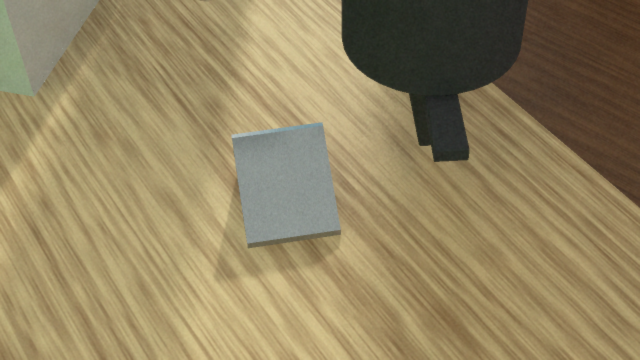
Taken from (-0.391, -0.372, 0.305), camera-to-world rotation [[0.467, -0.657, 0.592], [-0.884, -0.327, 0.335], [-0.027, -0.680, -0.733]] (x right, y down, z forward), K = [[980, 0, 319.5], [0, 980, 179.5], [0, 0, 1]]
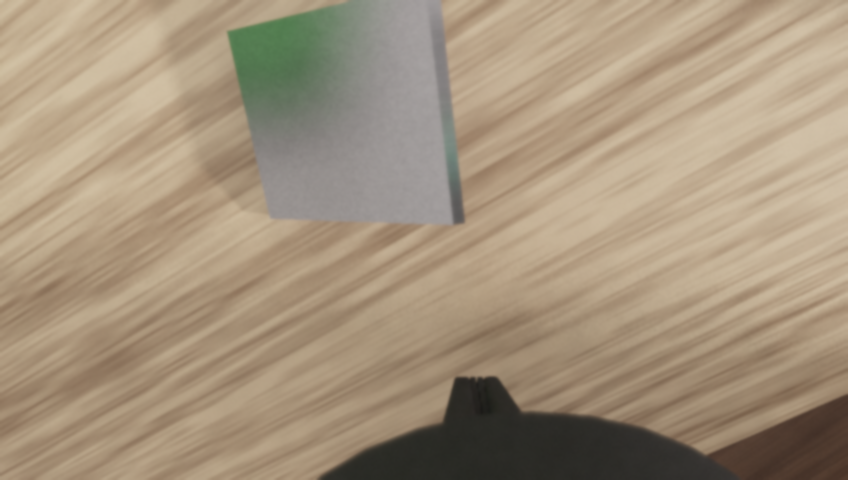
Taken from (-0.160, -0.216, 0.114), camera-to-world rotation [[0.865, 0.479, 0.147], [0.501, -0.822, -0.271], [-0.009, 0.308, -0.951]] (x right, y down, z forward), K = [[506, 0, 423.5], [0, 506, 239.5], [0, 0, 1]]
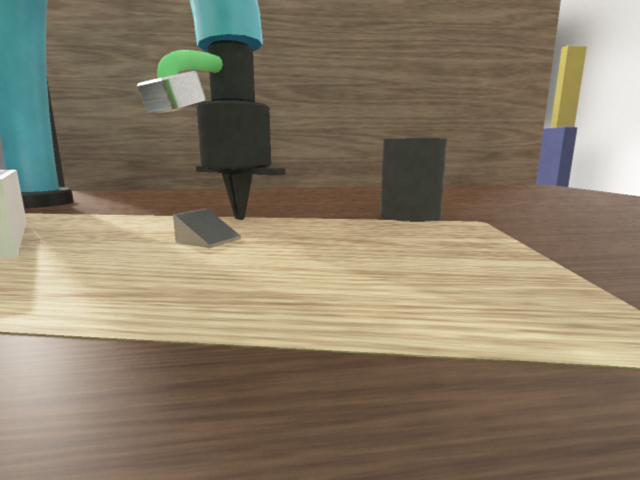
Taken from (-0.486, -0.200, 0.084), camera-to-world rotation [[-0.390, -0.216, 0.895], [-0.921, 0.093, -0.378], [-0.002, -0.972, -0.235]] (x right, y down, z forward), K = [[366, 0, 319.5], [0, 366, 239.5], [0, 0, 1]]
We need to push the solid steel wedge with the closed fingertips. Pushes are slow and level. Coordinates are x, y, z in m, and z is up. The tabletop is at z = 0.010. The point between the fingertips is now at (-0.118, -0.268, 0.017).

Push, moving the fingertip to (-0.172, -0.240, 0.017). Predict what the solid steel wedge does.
It slides, and turns clockwise by about 20° (seen from above).
